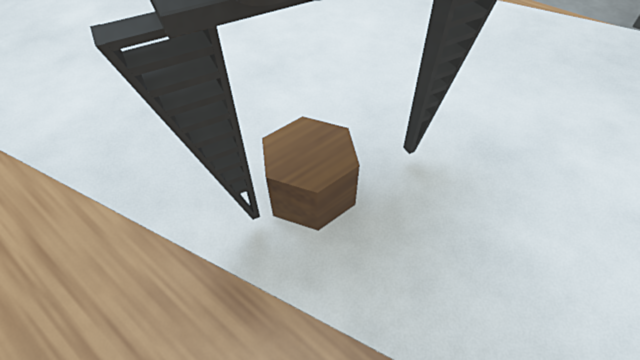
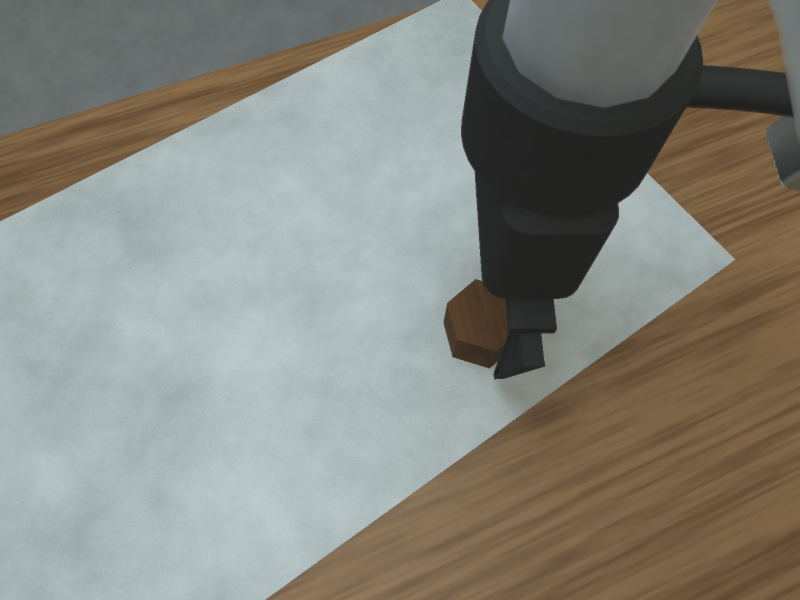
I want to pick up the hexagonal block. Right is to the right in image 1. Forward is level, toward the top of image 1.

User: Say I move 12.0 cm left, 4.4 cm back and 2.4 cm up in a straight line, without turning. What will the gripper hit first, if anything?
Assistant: The hexagonal block
